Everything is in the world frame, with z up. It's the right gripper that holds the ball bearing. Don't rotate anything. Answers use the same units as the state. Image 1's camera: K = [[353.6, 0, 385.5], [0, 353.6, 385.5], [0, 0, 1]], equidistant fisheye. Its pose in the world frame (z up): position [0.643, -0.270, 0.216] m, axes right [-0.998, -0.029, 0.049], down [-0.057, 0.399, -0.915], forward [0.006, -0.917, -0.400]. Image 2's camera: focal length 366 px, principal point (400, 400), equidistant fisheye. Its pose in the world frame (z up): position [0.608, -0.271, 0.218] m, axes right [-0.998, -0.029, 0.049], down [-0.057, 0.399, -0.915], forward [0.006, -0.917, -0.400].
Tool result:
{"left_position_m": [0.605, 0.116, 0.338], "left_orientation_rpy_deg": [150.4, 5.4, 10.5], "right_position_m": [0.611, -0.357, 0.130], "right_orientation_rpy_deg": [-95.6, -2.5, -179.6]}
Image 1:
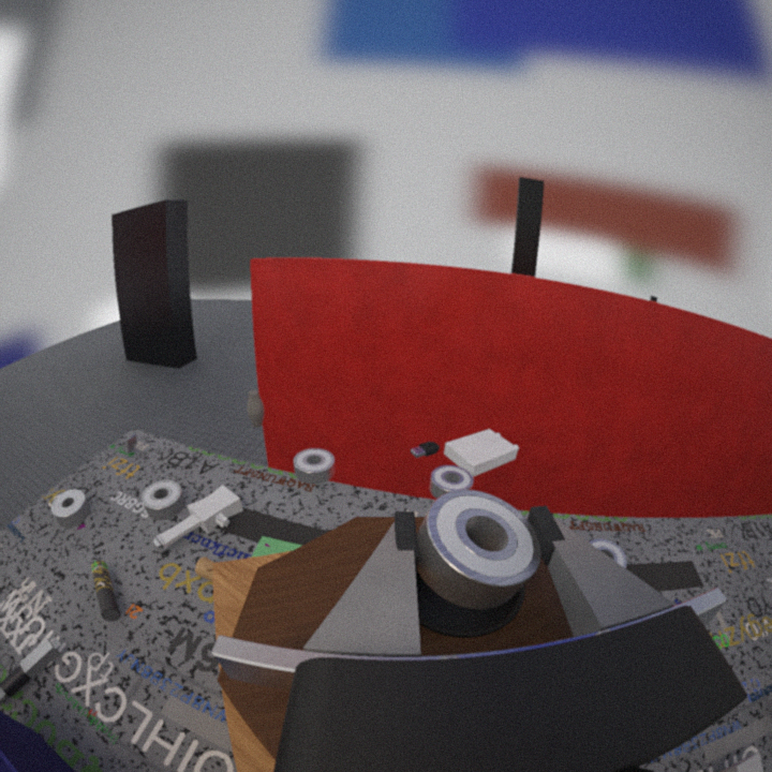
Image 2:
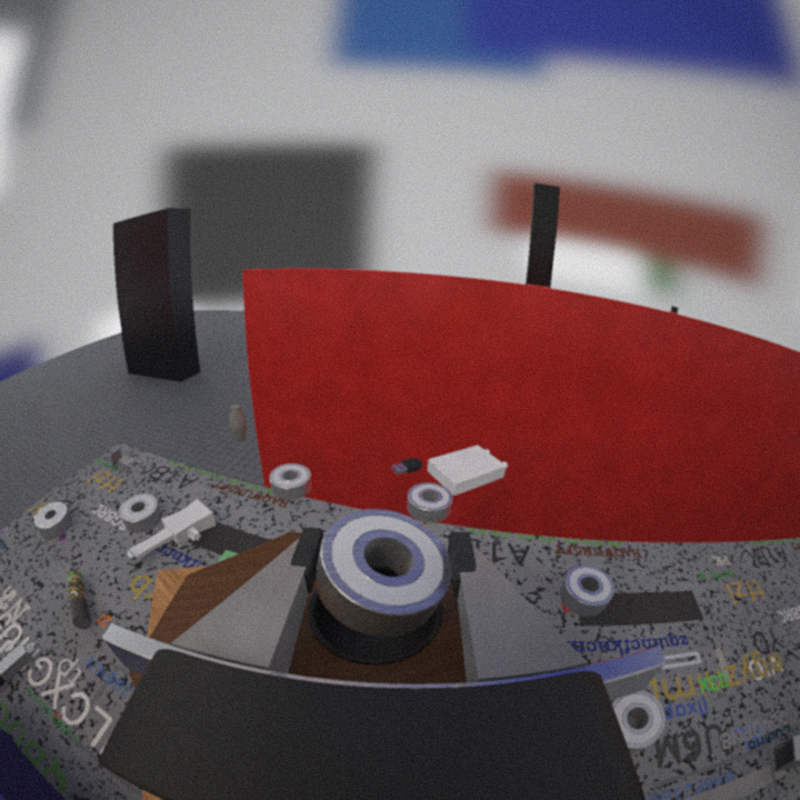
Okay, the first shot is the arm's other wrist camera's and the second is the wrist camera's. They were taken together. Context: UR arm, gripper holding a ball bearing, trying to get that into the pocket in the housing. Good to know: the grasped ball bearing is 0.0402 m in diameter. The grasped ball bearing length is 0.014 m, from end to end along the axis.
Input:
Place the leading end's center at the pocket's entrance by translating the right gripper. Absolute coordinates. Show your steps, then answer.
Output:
Now at [0.611, -0.357, 0.130]
Move by [0.001, 0.004, -0.010]
x: 0.611 + 0.001 = 0.612
y: -0.357 + 0.004 = -0.353
z: 0.130 - 0.010 = 0.120
Answer: [0.612, -0.353, 0.120]

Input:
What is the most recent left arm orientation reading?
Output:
[150.4, 5.4, 10.5]

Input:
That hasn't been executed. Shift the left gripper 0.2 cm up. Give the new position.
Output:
[0.605, 0.116, 0.340]
